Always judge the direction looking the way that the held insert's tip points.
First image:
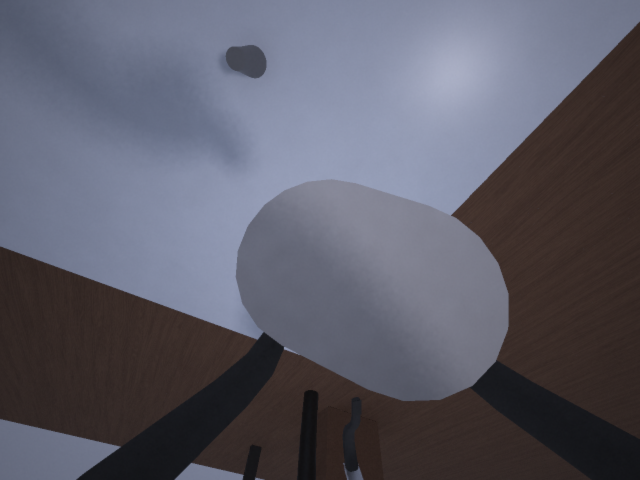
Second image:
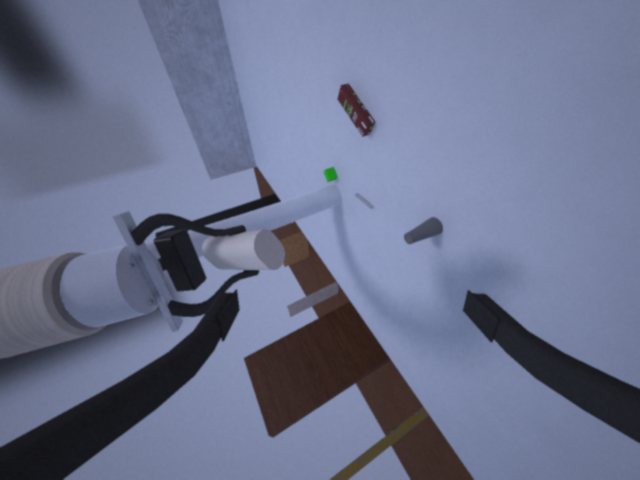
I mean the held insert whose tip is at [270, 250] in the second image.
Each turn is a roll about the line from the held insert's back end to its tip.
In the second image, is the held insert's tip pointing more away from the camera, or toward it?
Toward

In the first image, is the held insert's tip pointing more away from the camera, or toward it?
Away

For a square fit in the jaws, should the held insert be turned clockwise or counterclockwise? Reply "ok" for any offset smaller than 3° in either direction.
Counterclockwise

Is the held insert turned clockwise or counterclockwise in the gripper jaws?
Clockwise
